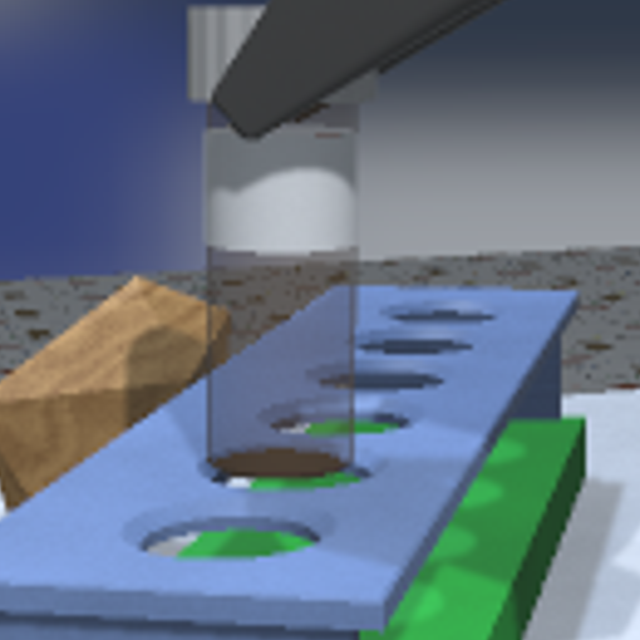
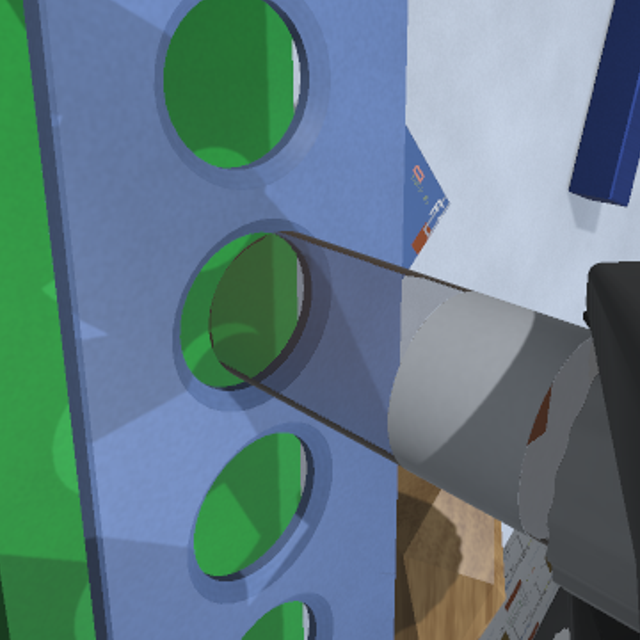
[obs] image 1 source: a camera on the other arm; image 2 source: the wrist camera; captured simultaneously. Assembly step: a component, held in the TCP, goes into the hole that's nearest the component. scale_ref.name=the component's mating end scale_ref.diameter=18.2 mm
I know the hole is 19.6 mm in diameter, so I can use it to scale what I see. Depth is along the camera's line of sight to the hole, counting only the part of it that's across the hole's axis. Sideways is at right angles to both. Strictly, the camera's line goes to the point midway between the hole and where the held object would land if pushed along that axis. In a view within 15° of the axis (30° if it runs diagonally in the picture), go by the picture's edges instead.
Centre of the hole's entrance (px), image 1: [292, 464]
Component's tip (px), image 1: [280, 464]
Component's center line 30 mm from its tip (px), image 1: [281, 221]
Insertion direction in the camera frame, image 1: [0.01, 0.99, 0.11]
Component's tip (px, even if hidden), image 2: [269, 303]
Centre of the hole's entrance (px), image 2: [260, 315]
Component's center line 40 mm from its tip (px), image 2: [564, 431]
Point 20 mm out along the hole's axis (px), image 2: [386, 367]
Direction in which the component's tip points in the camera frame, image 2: [-0.79, -0.21, 0.58]
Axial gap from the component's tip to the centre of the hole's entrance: 0.3 mm
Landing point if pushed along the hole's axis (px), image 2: [267, 302]
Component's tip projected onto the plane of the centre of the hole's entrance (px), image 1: [280, 467]
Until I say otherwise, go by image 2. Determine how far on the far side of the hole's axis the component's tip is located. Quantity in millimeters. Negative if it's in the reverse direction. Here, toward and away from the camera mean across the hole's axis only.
0.2
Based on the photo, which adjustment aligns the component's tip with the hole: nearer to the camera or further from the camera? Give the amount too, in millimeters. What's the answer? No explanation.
Nearer, 0.2 mm
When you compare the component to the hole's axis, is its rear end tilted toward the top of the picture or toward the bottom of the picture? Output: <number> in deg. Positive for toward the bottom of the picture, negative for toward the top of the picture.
1
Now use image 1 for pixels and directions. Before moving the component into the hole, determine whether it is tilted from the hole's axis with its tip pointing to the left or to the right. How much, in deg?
Left, 1°
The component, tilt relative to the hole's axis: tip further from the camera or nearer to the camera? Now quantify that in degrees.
Nearer, 1°
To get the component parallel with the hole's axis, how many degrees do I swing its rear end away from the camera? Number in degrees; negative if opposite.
-1
